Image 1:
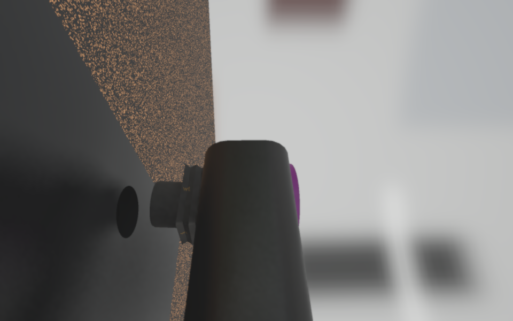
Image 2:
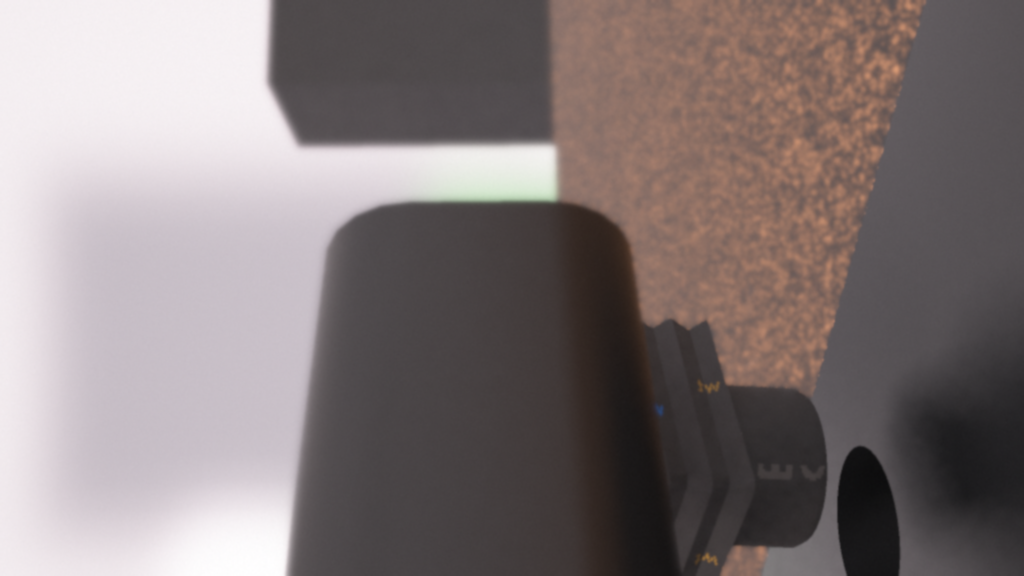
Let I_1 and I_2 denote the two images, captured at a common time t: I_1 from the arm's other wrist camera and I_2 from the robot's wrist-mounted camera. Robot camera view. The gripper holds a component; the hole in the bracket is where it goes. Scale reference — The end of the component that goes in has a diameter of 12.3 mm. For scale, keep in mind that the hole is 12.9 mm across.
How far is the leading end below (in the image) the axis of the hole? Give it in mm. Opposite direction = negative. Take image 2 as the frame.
-5
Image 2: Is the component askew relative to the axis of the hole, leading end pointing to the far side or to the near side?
far side
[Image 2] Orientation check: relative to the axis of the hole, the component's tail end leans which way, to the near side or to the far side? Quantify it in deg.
near side, 5°
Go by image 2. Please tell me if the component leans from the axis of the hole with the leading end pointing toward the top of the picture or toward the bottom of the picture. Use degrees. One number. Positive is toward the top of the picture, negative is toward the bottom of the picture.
-3
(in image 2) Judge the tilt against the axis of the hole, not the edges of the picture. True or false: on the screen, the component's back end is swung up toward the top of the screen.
True
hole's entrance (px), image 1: [128, 211]
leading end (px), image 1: [155, 203]
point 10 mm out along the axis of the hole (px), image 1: [169, 210]
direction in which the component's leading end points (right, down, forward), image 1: [-0.99, -0.06, -0.11]
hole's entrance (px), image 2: [866, 529]
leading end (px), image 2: [795, 466]
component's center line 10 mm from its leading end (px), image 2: [670, 461]
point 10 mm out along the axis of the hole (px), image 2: [737, 532]
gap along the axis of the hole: 5 mm
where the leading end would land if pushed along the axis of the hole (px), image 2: [861, 465]
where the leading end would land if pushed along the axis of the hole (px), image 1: [136, 203]
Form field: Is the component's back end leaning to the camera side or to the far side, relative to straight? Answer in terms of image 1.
The back end leans 5° to the far side.
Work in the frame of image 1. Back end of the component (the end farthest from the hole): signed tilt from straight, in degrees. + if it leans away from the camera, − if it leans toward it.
5°
